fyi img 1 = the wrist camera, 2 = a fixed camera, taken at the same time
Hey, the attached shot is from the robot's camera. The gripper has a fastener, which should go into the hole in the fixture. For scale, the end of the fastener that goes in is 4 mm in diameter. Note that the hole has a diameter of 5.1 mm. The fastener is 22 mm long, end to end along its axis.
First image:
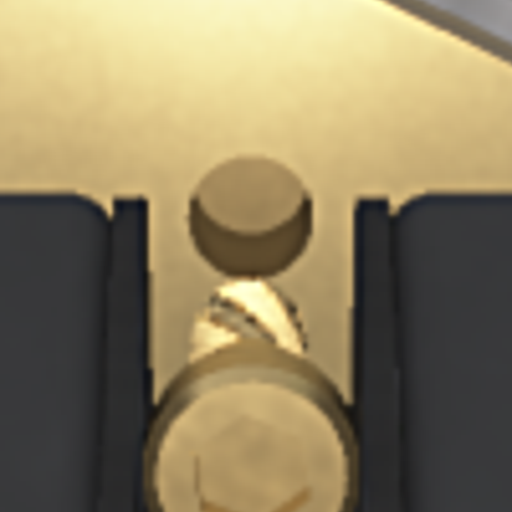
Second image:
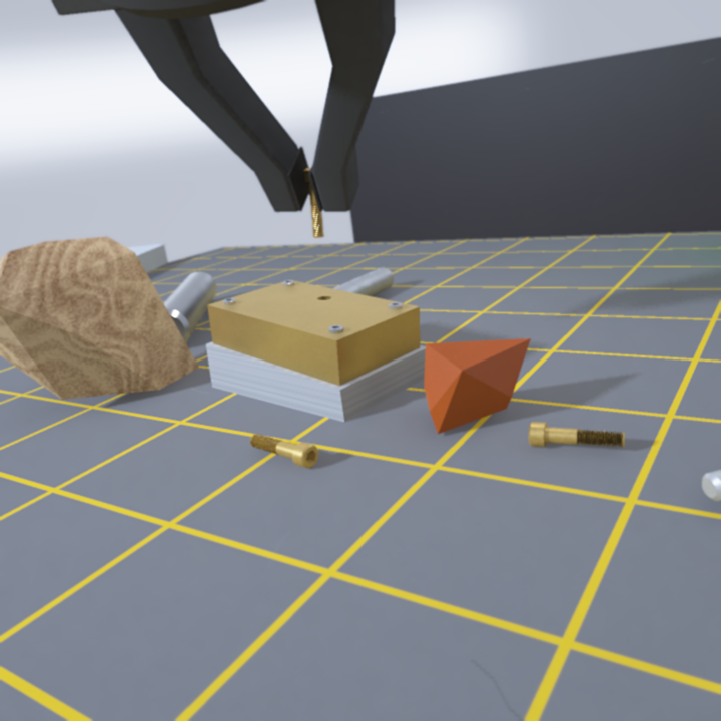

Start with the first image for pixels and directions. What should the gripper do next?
Move the fastener 0.9 mm up in the image. Then slide it straight in.
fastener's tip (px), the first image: (249,336)
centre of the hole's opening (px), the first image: (250,218)
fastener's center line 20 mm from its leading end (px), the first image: (251,460)
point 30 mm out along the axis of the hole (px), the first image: (251,354)
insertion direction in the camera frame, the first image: [0.00, -0.23, 0.97]
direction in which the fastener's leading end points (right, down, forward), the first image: [0.00, -0.23, 0.97]
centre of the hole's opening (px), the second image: (324,298)
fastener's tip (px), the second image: (318,237)
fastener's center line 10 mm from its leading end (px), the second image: (316,206)
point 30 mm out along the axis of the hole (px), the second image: (317,211)
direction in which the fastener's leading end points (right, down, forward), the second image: [0.05, 0.93, 0.37]
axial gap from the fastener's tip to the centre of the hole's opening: 21.6 mm
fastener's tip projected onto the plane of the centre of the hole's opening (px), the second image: (323,299)
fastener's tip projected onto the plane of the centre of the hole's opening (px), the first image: (249,241)
